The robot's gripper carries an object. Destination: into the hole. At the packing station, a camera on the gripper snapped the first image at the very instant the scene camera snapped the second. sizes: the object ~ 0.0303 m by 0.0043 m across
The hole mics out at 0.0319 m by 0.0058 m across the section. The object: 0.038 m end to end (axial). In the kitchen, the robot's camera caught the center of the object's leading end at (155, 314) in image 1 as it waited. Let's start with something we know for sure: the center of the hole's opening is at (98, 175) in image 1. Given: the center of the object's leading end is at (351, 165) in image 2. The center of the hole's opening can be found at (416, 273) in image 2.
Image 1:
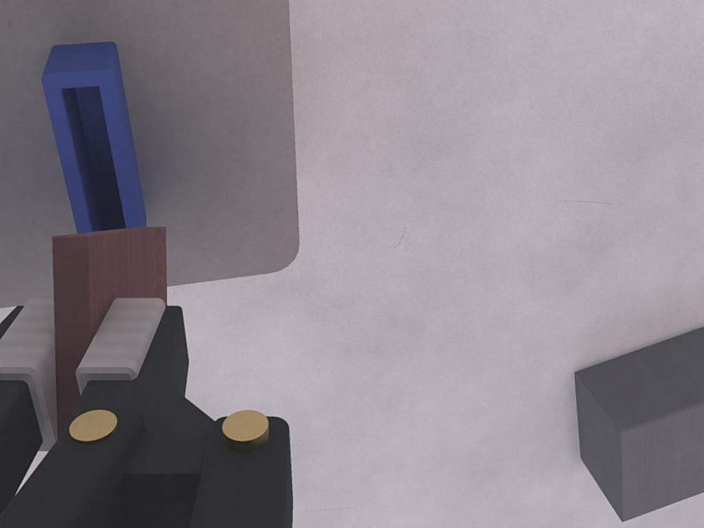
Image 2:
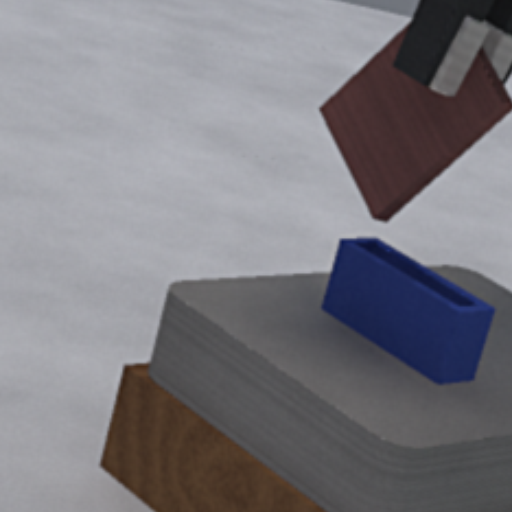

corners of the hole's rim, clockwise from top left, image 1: (61, 89), (98, 86), (130, 250), (97, 254)
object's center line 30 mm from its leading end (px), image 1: (94, 348)
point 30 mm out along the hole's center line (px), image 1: (87, 268)
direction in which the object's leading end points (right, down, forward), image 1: [0.00, -0.07, 1.00]
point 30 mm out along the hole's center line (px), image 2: (455, 137)
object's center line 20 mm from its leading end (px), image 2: (417, 104)
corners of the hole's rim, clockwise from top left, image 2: (355, 243), (375, 242), (479, 304), (459, 306)
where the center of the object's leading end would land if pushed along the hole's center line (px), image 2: (331, 237)
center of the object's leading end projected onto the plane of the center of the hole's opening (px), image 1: (154, 264)

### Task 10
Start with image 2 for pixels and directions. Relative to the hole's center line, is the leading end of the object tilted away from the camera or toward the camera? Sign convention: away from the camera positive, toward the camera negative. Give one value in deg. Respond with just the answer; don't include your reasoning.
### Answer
11.3

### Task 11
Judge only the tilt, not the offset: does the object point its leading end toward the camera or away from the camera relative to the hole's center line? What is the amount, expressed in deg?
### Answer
away, 11.3°

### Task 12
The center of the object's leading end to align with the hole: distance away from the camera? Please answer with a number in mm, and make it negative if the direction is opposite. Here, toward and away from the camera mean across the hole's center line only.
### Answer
-8.0

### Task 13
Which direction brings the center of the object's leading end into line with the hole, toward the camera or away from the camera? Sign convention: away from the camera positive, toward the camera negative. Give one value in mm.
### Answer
-8.0

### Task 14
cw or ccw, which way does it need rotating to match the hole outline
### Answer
ccw

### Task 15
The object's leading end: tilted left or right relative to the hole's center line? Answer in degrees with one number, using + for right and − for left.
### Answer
-29.3

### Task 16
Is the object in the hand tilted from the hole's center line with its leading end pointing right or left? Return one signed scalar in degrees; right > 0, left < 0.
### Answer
-29.3

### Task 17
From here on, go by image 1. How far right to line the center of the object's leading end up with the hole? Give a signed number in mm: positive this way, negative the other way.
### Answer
-10.4

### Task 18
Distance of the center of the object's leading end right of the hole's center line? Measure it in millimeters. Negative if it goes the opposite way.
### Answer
10.4
